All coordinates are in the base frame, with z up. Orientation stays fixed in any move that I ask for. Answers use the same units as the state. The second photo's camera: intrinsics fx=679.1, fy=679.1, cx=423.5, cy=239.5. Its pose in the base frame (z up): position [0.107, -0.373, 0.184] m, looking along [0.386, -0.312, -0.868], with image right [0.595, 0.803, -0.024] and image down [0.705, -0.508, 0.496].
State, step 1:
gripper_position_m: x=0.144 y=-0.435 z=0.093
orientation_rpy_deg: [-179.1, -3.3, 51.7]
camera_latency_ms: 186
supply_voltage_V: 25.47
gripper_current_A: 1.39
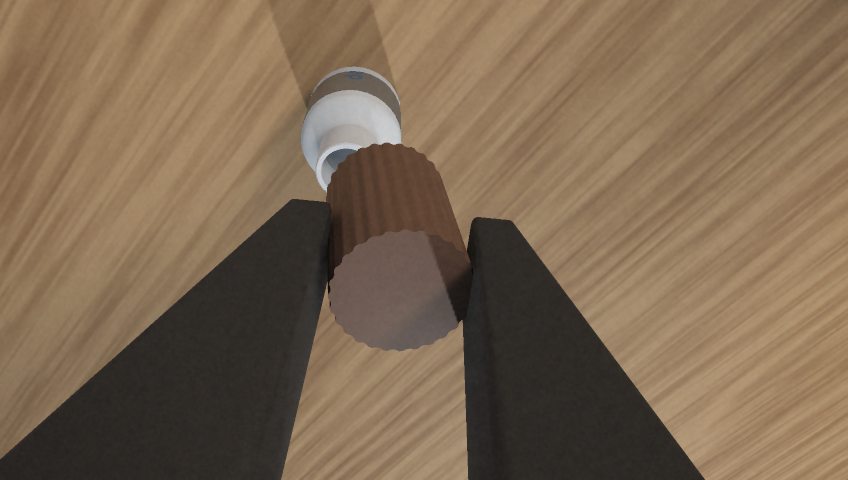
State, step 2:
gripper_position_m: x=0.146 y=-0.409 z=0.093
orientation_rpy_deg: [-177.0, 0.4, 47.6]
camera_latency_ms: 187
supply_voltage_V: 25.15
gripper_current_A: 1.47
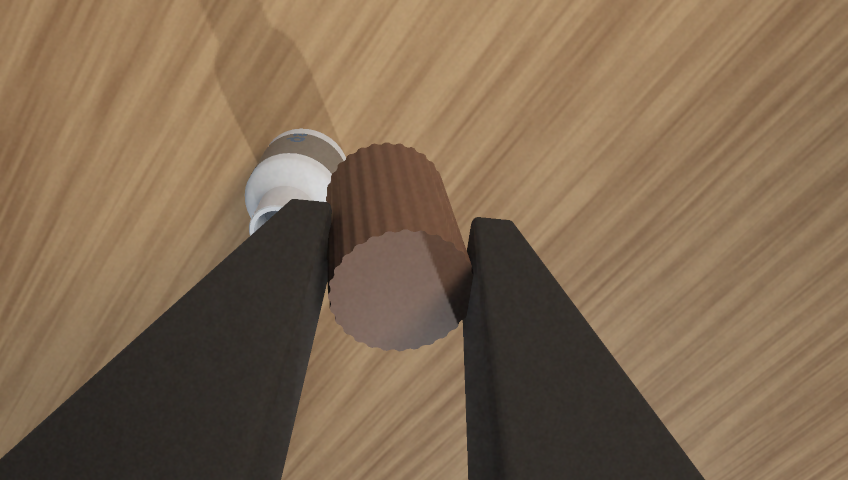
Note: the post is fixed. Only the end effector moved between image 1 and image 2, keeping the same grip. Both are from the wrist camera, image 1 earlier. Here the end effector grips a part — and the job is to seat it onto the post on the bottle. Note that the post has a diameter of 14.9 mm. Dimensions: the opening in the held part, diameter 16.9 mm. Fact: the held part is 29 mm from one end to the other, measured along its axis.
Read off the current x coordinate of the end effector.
0.146
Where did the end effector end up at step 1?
x=0.144 y=-0.435 z=0.093
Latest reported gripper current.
1.47 A
